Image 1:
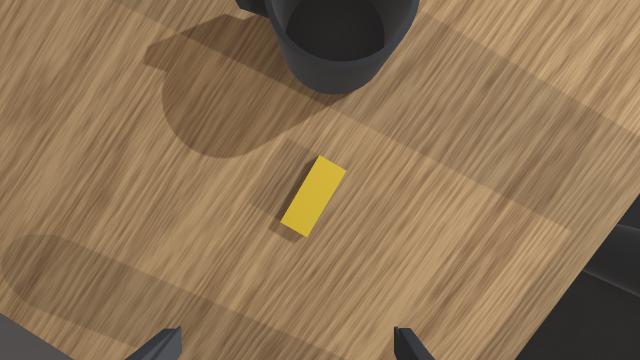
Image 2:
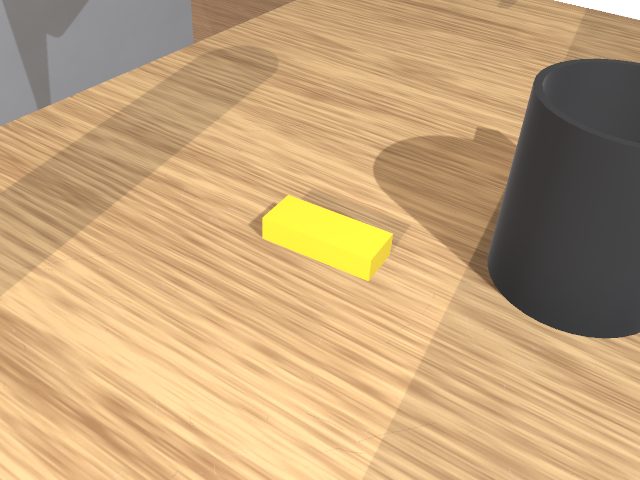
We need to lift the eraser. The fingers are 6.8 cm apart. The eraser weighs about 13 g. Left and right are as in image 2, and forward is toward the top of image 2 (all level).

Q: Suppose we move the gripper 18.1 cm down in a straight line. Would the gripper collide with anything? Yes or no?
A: Yes
